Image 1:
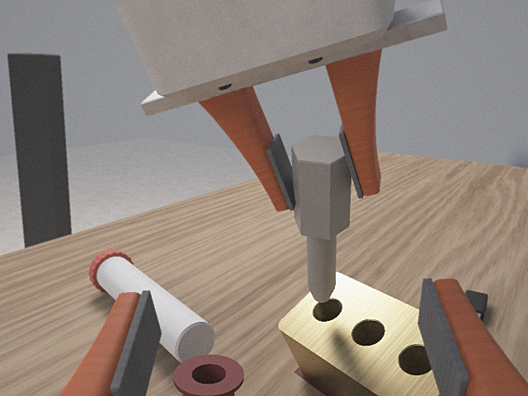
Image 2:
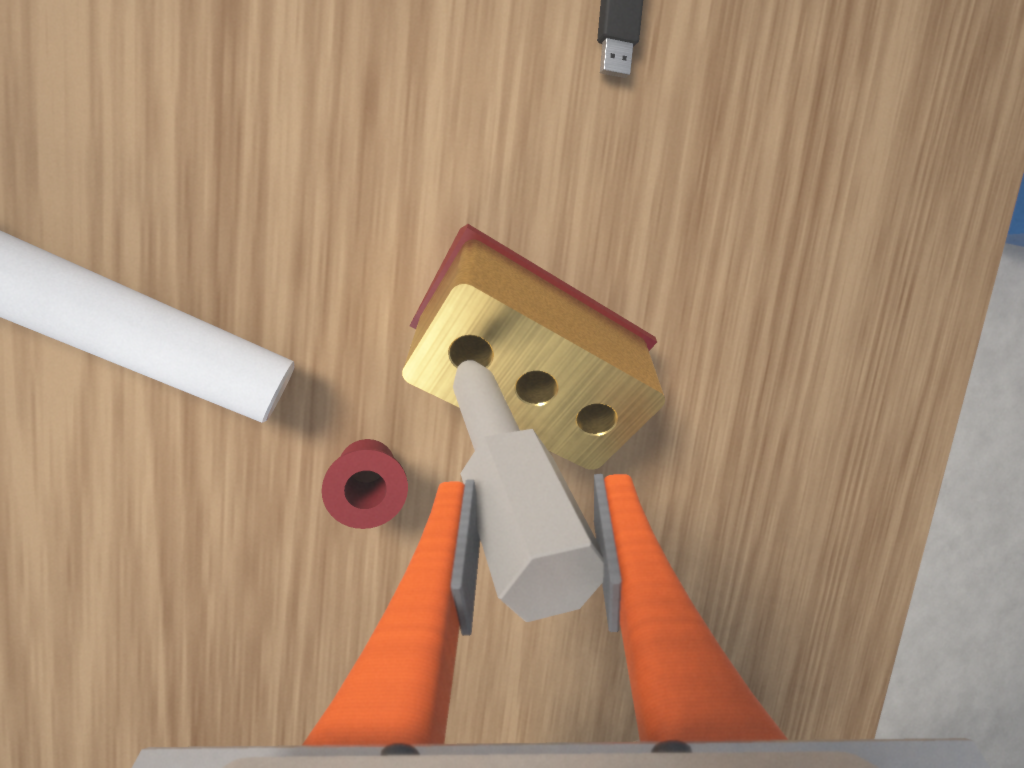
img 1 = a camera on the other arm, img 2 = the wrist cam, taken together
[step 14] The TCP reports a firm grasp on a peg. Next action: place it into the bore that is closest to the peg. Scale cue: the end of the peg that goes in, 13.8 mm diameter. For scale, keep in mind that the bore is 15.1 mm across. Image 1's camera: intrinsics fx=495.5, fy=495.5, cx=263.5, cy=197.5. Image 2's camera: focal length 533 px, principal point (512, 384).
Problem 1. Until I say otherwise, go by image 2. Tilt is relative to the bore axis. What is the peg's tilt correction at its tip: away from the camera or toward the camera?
The tip needs 5.1° toward the camera.
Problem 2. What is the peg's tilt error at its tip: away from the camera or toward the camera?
The tip is off by 5.1° away from the camera.
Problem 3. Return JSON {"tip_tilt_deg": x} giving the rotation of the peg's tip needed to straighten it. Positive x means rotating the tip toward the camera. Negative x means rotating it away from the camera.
{"tip_tilt_deg": 5.1}
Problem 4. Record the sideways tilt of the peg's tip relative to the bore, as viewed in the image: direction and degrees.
Left, 16.7°
